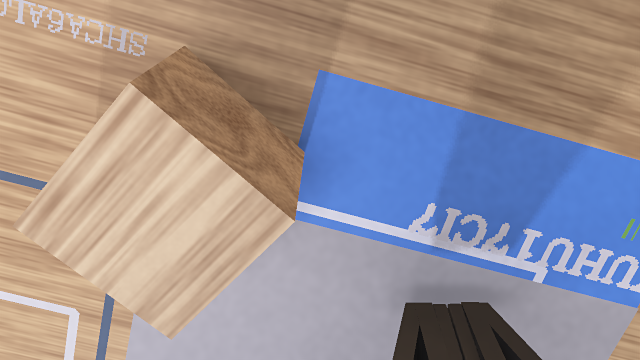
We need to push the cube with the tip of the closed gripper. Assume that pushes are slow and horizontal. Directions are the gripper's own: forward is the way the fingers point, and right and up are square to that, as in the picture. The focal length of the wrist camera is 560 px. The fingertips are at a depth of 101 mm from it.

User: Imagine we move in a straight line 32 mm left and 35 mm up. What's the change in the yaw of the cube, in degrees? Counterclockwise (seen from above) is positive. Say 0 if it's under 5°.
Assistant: 44
